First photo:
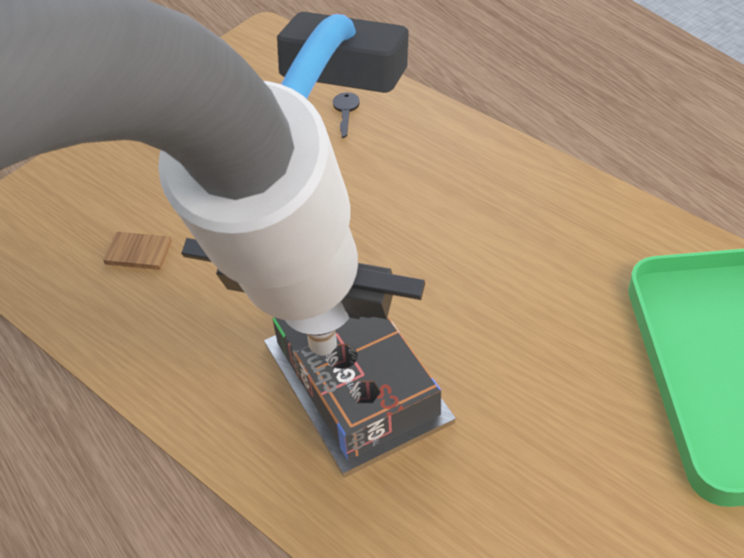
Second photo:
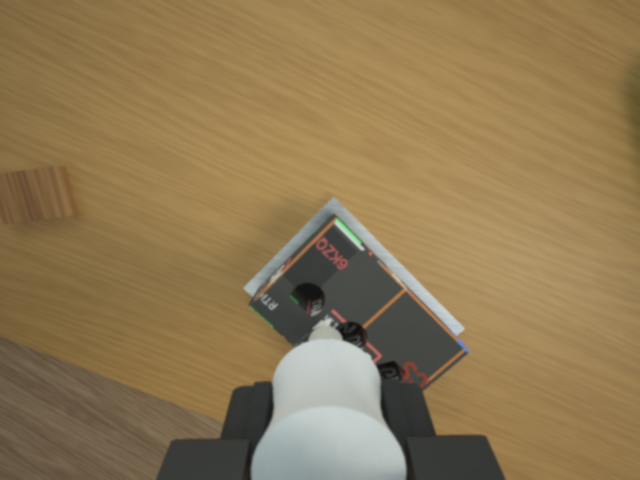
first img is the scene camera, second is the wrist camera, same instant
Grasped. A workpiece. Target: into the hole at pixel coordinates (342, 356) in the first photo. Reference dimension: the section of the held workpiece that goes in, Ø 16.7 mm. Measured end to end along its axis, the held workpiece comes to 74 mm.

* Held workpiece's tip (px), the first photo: (323, 347)
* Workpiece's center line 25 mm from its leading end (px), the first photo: (319, 321)
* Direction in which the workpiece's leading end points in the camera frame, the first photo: [0.05, 0.65, 0.76]
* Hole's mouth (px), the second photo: (349, 338)
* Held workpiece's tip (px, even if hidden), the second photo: (325, 338)
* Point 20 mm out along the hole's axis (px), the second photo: (353, 360)
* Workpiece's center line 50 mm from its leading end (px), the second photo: (327, 410)
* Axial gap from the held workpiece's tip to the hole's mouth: 3 mm
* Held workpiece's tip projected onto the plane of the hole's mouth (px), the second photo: (325, 335)
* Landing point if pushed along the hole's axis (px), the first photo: (323, 349)
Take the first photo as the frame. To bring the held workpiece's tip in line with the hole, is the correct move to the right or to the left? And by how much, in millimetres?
Right, 10 mm
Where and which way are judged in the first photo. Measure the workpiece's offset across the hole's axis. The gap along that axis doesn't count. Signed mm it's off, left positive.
10 mm
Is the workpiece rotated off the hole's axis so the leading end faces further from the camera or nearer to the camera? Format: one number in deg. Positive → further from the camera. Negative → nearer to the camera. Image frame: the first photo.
0
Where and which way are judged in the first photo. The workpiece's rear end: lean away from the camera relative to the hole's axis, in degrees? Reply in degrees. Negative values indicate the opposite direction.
0
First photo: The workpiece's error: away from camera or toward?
Away from the camera.
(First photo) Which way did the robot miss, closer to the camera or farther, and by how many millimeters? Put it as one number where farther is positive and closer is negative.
+7 mm
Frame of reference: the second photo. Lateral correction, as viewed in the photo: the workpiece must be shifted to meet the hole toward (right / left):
Right
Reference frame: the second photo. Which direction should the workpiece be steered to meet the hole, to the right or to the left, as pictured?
It should be steered to the right.
